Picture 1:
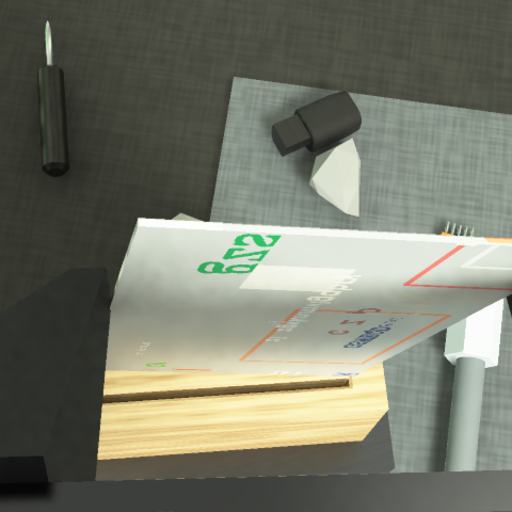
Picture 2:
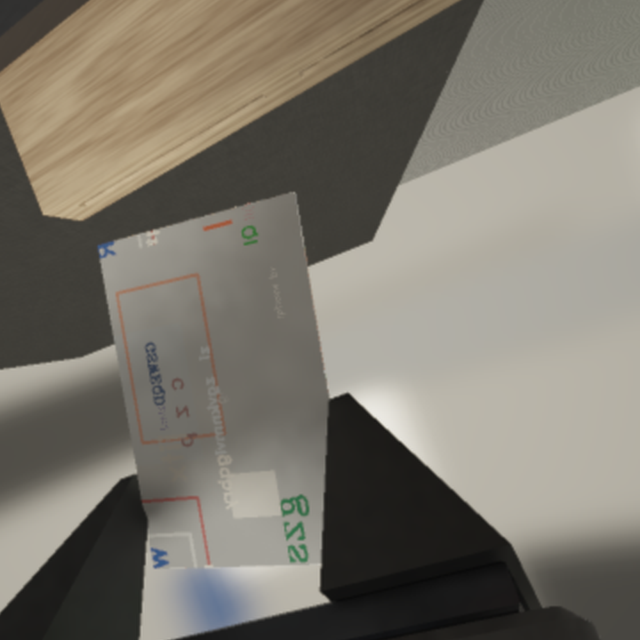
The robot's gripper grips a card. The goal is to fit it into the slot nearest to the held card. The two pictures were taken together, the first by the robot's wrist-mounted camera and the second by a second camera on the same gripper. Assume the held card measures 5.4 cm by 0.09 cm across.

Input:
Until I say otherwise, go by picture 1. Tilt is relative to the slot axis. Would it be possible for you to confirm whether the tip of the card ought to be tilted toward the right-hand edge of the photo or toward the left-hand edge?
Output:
It ought to be tilted toward the right-hand edge.
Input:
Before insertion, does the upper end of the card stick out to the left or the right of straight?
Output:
right
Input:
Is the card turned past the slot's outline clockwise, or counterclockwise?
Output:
clockwise
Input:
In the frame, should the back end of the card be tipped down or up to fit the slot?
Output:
up
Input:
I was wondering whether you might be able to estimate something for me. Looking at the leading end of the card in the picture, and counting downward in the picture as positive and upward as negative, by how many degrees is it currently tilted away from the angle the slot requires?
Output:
-4.4°
